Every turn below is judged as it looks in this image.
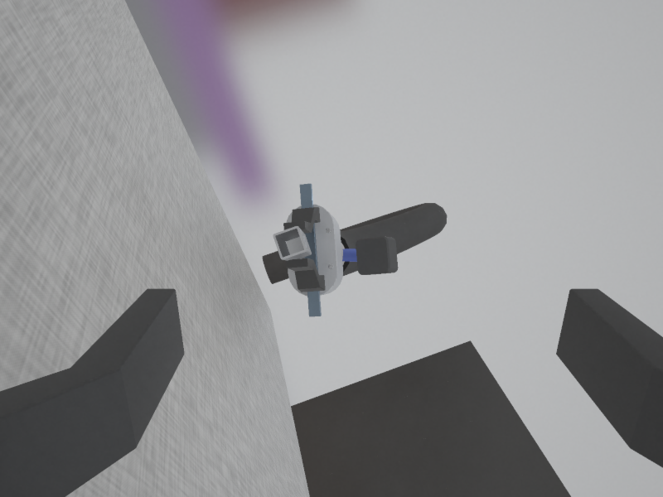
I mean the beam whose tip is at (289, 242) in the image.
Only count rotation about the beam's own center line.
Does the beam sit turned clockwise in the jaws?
No
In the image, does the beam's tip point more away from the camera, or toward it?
Toward
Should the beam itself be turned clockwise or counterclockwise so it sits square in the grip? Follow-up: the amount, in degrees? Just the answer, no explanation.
15° clockwise
